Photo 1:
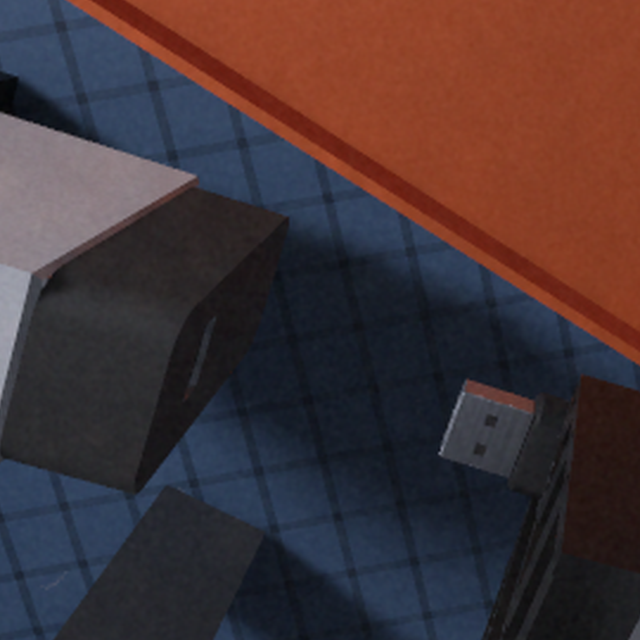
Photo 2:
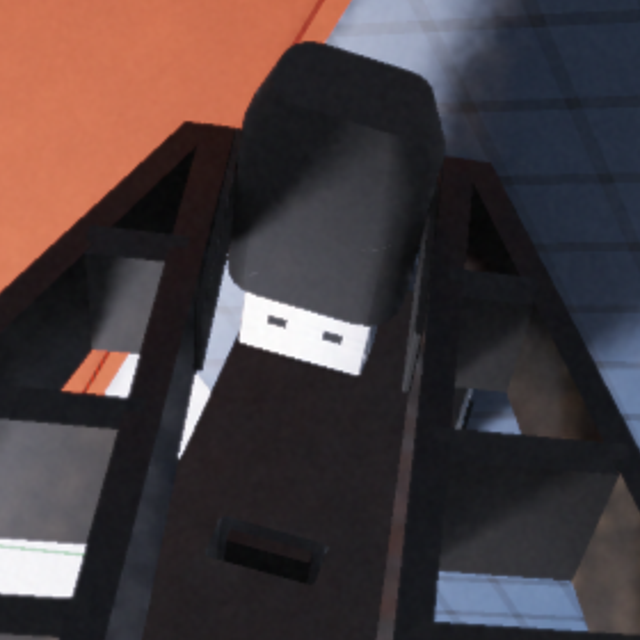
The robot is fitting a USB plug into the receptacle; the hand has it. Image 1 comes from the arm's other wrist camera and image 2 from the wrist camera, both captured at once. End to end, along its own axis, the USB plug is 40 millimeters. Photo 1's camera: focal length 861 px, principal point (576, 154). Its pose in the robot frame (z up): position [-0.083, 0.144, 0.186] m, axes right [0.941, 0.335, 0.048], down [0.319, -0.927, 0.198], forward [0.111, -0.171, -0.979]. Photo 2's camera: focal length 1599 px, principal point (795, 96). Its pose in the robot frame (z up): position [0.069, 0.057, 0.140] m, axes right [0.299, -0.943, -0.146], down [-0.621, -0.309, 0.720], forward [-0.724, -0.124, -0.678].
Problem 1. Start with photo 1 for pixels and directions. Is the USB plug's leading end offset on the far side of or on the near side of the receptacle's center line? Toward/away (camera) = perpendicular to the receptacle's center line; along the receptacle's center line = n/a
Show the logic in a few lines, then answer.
Photo 1: leading end at (452, 417), receptacle at (199, 358)
Photo 2: leading end at (307, 340), receptacle at (267, 550)
Let g be the gap along the axis, d the offset away from photo 1's camera, and s the offset downward in photo 1
s ≈ -2.3 mm
In photo 1 it looks 39.1 mm out along the axis: 0.98 g + 0.2 d = 39.1
In photo 2 it looks 0.9 mm across the axis (right is positive): 0.67 d + 0.74 s = 0.9
Solving: g = 39.1 mm, d = 3.9 mm
So: far side
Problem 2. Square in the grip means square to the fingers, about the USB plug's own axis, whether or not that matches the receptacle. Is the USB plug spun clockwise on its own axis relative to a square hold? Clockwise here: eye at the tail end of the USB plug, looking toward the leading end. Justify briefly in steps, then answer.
Across its leading end, its midline runs from (440, 449) to (464, 384)
Square in the fingers, that would run from (441, 445) to (464, 388)
So it's rolled about 11° clockwise
So: yes
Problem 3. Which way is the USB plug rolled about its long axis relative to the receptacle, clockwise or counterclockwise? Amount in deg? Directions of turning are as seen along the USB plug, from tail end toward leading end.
1° counterclockwise
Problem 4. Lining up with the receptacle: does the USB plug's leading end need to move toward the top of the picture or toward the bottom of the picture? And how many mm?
2.3 mm down
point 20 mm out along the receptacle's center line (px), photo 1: (329, 397)
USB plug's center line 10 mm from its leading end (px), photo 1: (511, 435)
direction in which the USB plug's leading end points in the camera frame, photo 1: [-0.94, -0.33, -0.12]
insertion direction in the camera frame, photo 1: [-0.94, -0.32, -0.11]
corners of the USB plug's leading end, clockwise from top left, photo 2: (254, 304), (374, 339), (360, 377), (237, 342)
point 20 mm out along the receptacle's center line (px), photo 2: (278, 470)
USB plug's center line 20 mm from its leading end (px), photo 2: (328, 226)
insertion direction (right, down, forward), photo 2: [-0.30, 0.62, 0.72]
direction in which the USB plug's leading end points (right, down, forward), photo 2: [-0.31, 0.62, 0.72]
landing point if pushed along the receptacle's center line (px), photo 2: (280, 513)
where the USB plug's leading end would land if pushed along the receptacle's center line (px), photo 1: (211, 345)
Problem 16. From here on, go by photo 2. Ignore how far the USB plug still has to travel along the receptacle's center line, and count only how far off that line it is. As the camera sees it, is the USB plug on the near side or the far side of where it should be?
the far side
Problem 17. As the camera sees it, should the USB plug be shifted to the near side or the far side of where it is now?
the near side
